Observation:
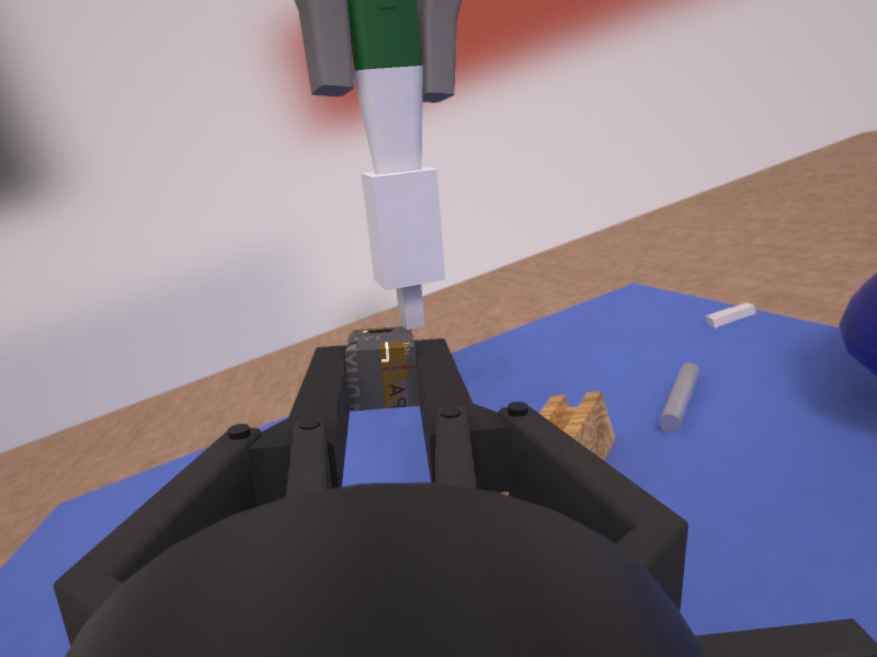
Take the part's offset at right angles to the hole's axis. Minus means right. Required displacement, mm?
10.7 mm

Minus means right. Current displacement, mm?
-10.7 mm

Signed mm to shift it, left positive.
10.7 mm

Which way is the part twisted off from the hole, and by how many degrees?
Counterclockwise, 15°

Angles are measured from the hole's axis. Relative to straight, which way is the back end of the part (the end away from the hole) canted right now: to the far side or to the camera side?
Camera side

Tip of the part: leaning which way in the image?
Right
